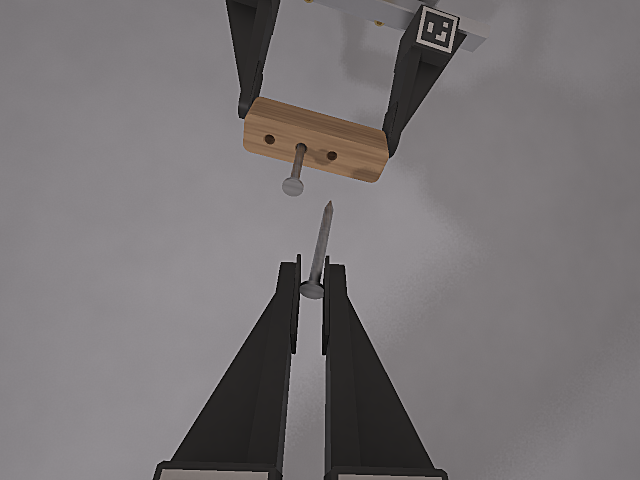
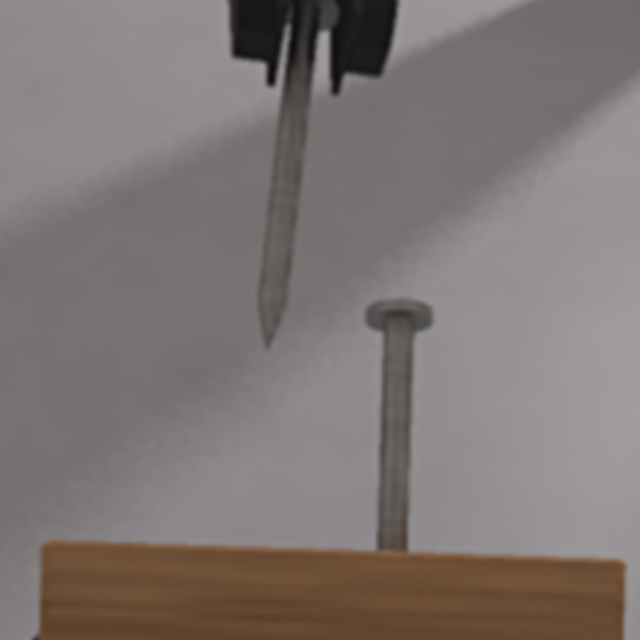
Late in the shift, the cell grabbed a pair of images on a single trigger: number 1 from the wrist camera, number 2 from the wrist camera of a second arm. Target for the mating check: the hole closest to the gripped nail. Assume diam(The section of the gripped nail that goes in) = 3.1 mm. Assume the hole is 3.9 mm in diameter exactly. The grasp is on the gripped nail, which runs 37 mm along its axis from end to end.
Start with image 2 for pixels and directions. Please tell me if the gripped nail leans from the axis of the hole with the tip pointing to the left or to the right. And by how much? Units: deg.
4.8 degrees left

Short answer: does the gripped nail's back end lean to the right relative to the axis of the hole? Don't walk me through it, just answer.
Yes

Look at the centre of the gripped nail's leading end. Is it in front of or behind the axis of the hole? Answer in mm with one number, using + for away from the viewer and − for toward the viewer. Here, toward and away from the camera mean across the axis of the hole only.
3.8

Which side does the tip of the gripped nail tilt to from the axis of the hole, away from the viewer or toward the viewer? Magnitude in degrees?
0.4 degrees toward

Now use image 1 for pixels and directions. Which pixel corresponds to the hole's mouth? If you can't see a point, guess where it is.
x=332, y=156

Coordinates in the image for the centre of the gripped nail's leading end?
x=330, y=200

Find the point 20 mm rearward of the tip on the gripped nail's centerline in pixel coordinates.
x=322, y=243

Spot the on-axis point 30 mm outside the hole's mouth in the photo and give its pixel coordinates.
x=328, y=207

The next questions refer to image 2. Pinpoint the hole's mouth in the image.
x=271, y=552

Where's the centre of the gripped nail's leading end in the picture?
x=267, y=348

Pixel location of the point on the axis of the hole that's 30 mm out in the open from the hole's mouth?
x=280, y=252

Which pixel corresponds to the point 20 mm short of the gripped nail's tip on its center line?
x=288, y=160

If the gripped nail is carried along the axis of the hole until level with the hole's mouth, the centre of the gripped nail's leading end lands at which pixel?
x=261, y=554

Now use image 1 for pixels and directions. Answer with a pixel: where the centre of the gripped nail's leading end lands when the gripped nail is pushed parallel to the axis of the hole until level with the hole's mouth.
x=333, y=165
